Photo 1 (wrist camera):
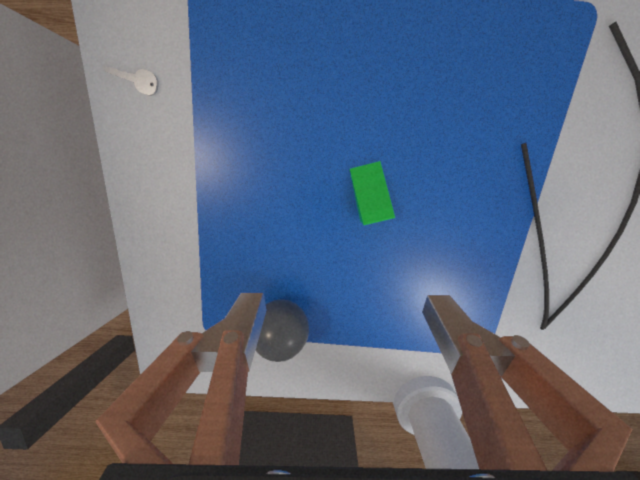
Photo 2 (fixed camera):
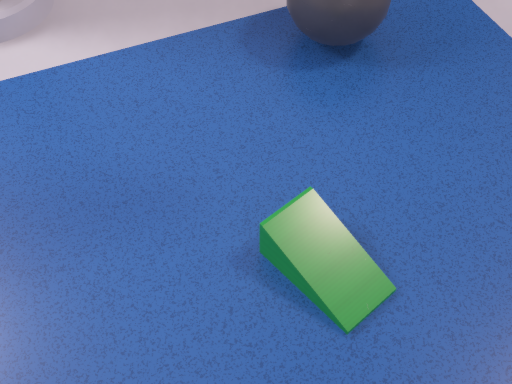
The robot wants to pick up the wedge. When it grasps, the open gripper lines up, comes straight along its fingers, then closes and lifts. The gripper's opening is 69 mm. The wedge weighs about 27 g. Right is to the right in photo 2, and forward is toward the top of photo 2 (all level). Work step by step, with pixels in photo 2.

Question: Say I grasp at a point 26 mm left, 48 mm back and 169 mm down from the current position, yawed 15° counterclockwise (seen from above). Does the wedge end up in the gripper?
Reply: Open fingertips: [268, 290] and [368, 209]
Their height above the table: 15 mm
Way in: clear.
The fingers overlap it by 6 mm from their tips.
Width at the pads: 33 mm
Once gripped, the pads press on it head-on.
Weight: about 27 g
Center of mass: [315, 251]
The pads can hold that.
Answer: Yes
